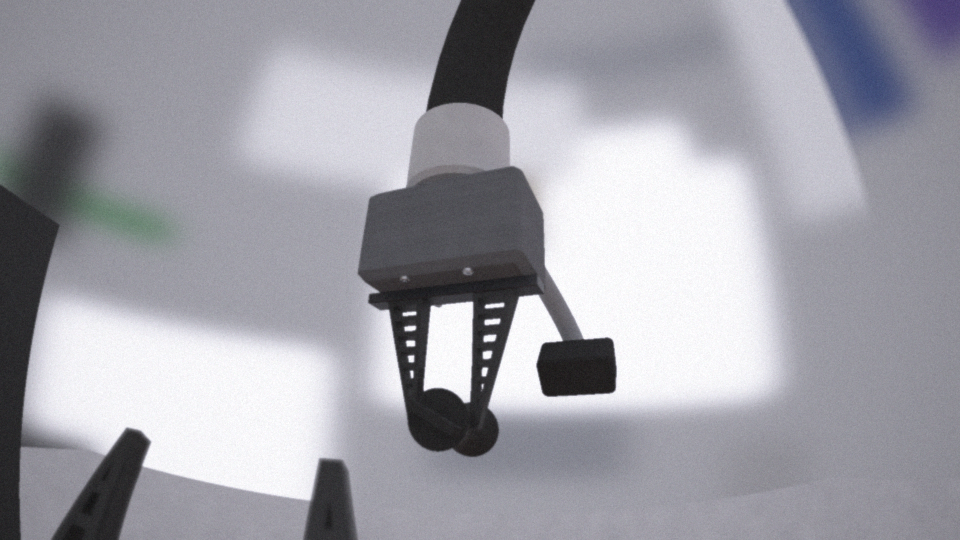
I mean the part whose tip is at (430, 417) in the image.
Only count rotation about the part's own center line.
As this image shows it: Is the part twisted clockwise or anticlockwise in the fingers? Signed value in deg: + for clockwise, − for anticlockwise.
+28
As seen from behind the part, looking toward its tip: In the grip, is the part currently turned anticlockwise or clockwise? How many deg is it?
Anticlockwise, 28°
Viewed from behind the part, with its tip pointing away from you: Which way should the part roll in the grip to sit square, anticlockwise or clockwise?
Clockwise
